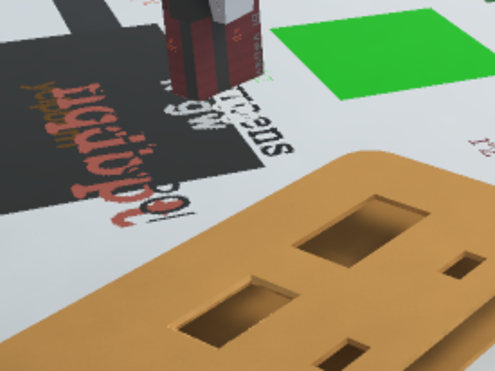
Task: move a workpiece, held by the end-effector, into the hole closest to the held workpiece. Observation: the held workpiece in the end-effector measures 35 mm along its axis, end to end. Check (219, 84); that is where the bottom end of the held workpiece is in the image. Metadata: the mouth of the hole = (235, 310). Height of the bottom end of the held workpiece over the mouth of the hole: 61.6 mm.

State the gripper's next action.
It's lined up and straight, so slide it straight in.
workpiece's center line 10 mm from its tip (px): (215, 42)
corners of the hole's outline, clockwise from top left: (173, 325), (250, 277), (294, 295), (218, 345)
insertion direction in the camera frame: [-0.03, 0.86, 0.51]
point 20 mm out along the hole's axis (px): (228, 242)
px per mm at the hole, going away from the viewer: 2.1
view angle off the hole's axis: 57 degrees
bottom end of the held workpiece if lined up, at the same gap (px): (213, 85)
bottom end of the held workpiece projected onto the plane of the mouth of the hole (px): (240, 309)
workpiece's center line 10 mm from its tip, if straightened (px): (215, 42)
